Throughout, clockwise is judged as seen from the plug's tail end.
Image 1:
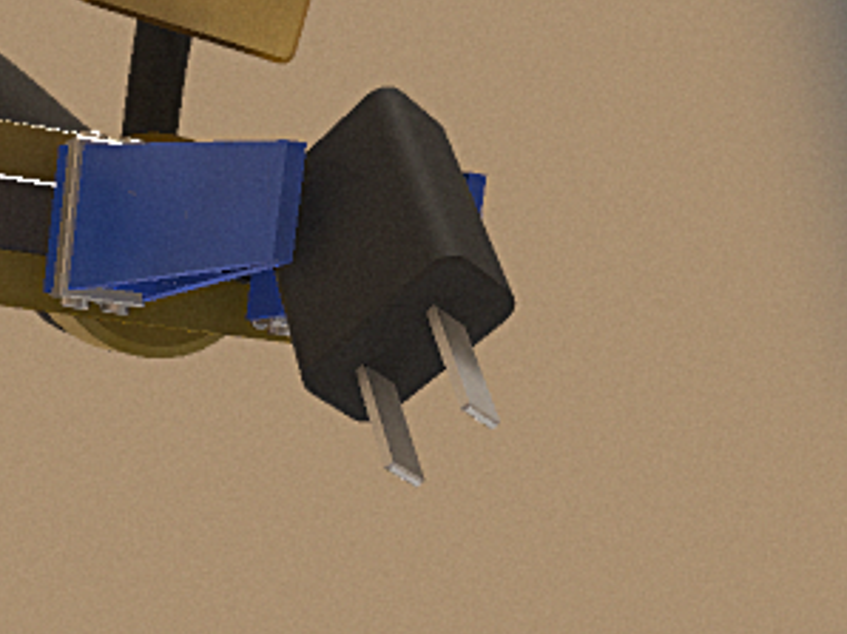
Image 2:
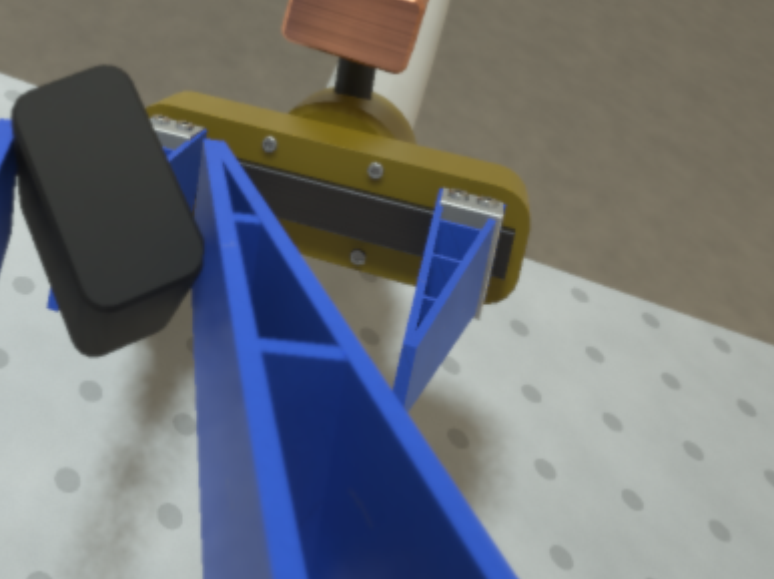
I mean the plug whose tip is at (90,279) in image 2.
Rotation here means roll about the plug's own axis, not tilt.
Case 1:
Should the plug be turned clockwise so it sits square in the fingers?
Yes
